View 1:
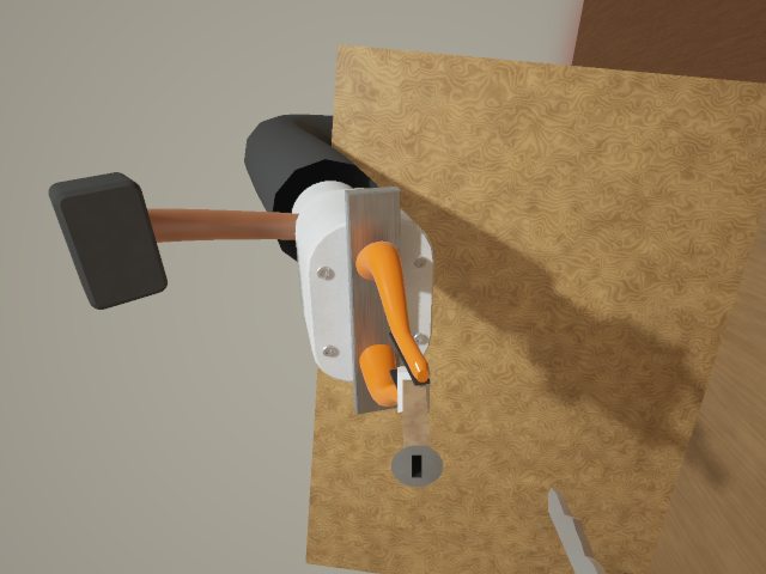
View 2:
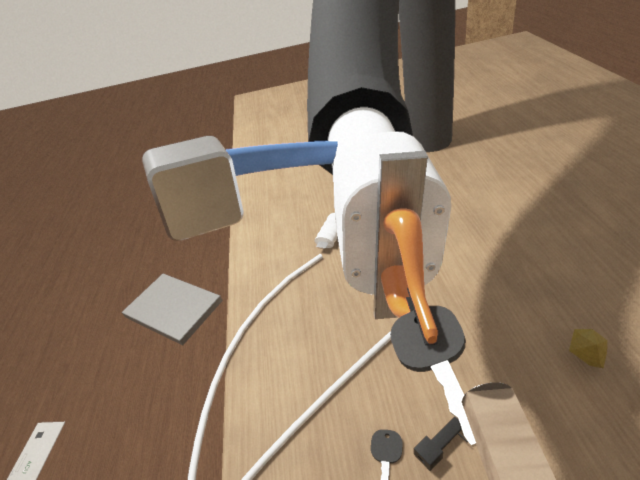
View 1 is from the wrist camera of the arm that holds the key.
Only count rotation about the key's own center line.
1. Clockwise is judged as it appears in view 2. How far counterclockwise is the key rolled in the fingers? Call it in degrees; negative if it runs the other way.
+19
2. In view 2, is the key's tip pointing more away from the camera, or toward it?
Toward
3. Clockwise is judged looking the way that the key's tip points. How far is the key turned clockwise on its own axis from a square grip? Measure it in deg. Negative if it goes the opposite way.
+19
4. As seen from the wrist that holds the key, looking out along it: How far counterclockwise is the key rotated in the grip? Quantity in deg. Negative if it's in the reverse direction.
-19
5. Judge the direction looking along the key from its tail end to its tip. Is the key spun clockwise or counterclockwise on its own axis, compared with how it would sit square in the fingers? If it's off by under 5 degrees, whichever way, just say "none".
Clockwise
